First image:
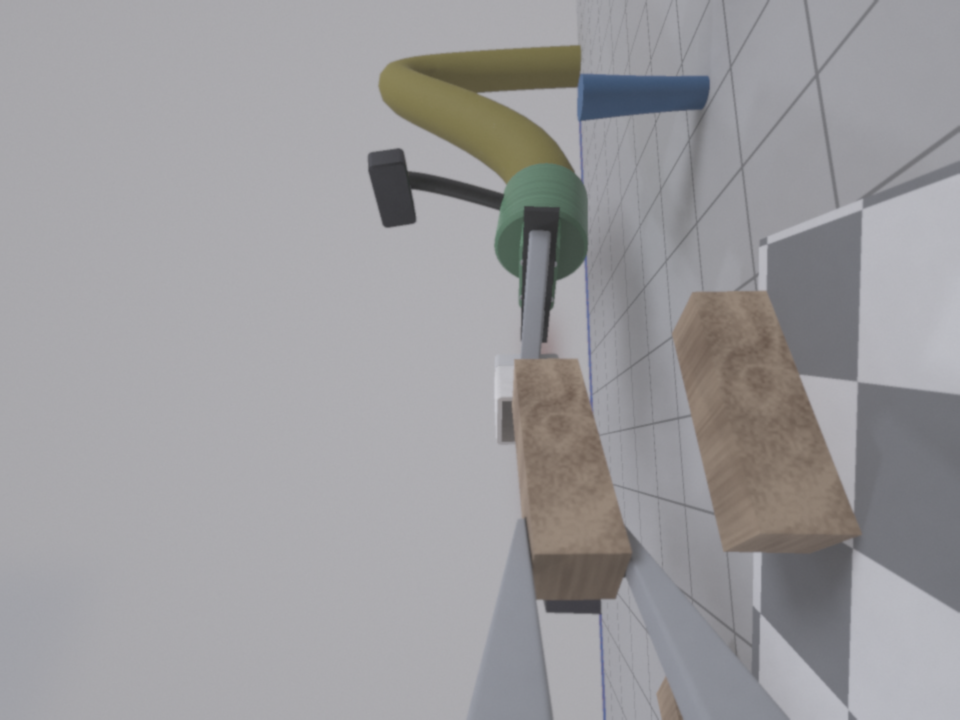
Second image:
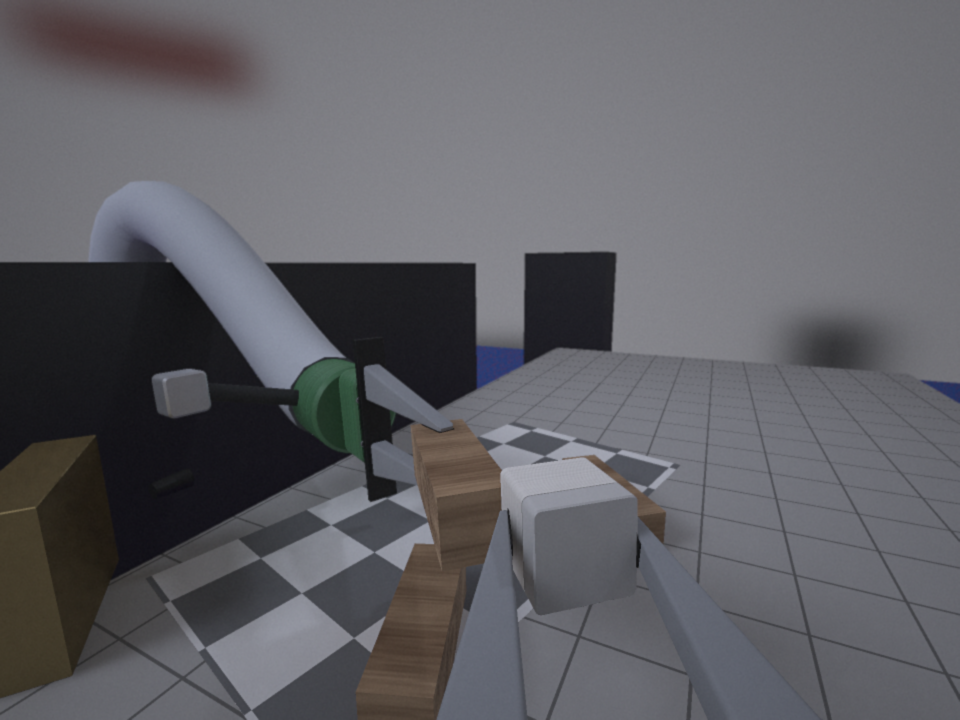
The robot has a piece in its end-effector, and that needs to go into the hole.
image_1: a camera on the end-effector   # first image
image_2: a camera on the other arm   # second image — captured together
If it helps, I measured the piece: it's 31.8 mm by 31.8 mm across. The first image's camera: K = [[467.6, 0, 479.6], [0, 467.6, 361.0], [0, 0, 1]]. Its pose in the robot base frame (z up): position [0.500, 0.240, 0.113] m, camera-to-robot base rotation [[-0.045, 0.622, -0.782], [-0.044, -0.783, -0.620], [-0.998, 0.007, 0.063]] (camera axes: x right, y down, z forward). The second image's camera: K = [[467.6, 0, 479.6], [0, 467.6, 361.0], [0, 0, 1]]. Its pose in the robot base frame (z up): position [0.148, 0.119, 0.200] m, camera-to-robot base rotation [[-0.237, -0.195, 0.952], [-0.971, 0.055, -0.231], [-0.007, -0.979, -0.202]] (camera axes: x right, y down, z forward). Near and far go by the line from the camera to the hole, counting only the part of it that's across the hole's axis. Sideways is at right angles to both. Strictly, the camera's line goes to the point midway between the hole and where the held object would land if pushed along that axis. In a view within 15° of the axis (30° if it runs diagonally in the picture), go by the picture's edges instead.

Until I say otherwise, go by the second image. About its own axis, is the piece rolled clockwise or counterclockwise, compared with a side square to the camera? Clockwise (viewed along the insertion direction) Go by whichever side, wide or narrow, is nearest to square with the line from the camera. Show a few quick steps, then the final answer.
Across its tip, its midline runs from [439, 535] to [515, 521]
Square to the camera, that would run from [442, 547] to [512, 509]
So it's rolled about 21° counterclockwise
Answer: Counterclockwise
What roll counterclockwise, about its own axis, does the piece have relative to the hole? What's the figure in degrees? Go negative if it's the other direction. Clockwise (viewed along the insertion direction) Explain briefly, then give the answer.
Across its tip, its midline runs from [439, 535] to [515, 521]
Matched to the hole, that would run from [439, 534] to [515, 521]
So it's rolled about 1° clockwise
Answer: -1
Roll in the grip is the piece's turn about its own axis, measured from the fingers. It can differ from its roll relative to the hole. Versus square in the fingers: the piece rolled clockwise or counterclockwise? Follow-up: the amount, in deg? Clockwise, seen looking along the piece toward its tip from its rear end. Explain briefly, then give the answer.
Across its tip, its midline runs from [439, 535] to [515, 521]
Square in the fingers, that would run from [439, 535] to [515, 521]
So it's rolled about 0°
Answer: 0 degrees
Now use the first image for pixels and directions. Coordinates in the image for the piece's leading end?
[543, 382]
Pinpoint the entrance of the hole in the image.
[530, 421]
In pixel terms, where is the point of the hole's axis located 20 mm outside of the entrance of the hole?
[534, 449]
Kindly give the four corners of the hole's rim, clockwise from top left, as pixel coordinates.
[502, 401], [562, 400], [557, 441], [501, 441]
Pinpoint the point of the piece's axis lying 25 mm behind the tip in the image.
[549, 417]
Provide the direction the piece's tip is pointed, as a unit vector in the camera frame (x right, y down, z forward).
[-0.01, -0.62, 0.79]
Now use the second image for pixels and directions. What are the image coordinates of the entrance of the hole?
[545, 505]
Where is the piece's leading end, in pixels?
[478, 528]
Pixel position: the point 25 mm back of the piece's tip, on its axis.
[465, 501]
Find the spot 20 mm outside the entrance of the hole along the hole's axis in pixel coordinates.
[529, 486]
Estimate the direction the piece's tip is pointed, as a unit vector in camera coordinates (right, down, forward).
[0.24, 0.14, -0.96]
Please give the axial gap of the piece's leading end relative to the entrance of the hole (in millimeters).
0.5
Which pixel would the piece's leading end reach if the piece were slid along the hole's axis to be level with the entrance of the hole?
[478, 528]
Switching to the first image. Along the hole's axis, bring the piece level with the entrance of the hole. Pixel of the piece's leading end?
[543, 382]
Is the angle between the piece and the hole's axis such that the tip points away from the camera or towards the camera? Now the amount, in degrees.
0 degrees
